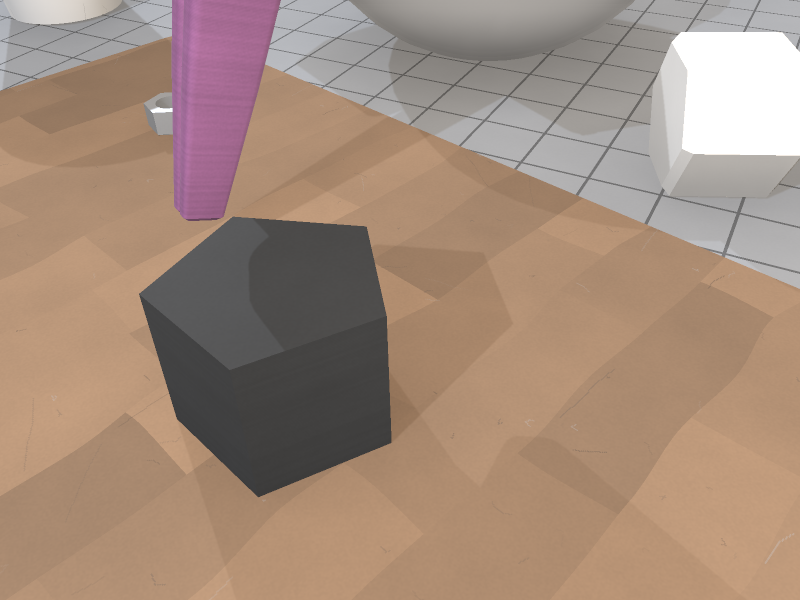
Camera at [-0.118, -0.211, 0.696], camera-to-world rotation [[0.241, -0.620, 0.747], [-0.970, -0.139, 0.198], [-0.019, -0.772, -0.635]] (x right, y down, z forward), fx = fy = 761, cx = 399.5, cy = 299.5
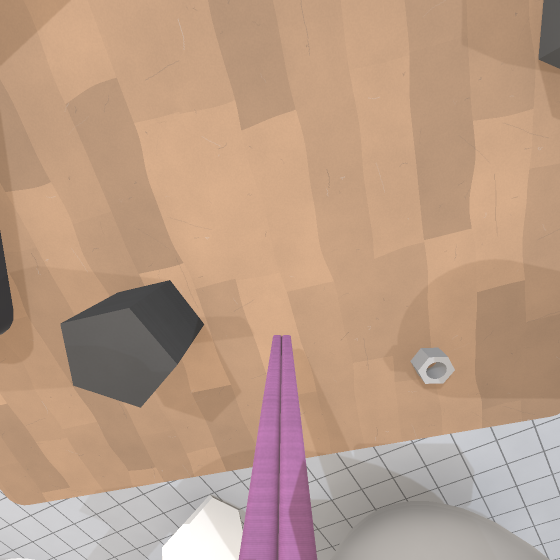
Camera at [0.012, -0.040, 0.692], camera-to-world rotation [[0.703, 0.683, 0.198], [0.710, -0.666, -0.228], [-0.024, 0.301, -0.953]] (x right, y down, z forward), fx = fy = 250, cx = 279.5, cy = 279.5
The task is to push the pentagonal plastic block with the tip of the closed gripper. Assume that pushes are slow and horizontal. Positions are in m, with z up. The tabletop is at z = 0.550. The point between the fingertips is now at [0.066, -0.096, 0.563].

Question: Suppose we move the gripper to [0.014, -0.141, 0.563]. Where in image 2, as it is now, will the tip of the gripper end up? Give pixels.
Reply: [165, 332]

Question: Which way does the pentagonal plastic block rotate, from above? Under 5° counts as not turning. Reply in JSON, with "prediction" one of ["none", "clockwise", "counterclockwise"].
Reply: {"prediction": "none"}

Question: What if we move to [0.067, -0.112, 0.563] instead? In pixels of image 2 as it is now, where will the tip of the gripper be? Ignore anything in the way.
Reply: [264, 358]
